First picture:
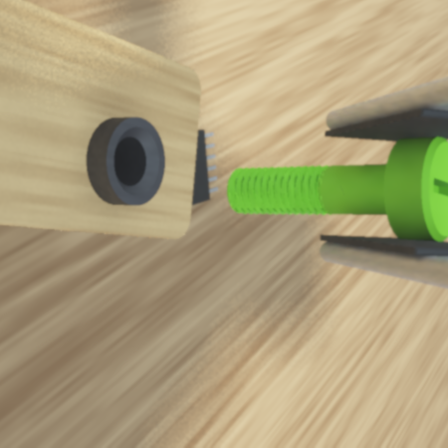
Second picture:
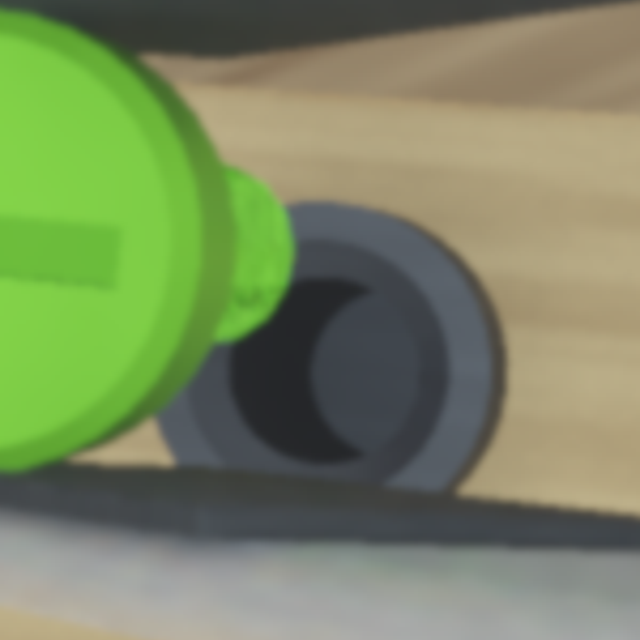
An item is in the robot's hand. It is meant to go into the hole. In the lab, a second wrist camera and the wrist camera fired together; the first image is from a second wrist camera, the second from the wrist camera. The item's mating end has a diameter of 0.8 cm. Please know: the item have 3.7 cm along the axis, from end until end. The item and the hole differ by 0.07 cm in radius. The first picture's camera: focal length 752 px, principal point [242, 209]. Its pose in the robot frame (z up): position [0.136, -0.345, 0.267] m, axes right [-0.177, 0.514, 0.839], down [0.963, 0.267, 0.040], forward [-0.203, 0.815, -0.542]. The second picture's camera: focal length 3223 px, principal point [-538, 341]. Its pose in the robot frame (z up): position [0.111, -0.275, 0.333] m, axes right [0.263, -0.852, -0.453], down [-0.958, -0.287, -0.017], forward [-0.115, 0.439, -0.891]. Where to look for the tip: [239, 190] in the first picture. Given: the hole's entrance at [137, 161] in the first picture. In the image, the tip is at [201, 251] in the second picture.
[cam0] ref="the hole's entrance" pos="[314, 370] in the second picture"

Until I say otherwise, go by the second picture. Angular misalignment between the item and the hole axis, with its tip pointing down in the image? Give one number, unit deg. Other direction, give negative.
-2
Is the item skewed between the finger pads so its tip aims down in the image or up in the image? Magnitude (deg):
up, 2 degrees
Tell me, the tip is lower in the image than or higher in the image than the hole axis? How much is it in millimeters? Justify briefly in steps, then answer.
Tip at [201, 251], hole at [314, 370]
Gap along the axis ≈ 23.2 mm
Pushed straight in, it lands at [319, 270]
Its miss has a component of 99.3 px up in the image
Scale that way ≈ 20.33 px/mm
Offset = 99.3 / 20.33 = 4.9 mm
Answer: higher, 4.9 mm
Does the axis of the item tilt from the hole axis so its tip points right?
no
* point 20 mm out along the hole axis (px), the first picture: [225, 162]
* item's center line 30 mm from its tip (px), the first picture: [403, 189]
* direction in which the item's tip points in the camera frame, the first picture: [-0.82, -0.01, 0.57]
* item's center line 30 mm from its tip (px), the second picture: [15, 243]
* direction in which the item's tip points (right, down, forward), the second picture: [0.42, -0.02, 0.91]
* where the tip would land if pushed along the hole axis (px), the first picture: [136, 187]
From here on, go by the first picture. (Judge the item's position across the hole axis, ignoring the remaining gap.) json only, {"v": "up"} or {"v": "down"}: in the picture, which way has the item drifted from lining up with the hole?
{"v": "down"}
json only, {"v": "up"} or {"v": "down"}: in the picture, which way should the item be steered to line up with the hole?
{"v": "up"}
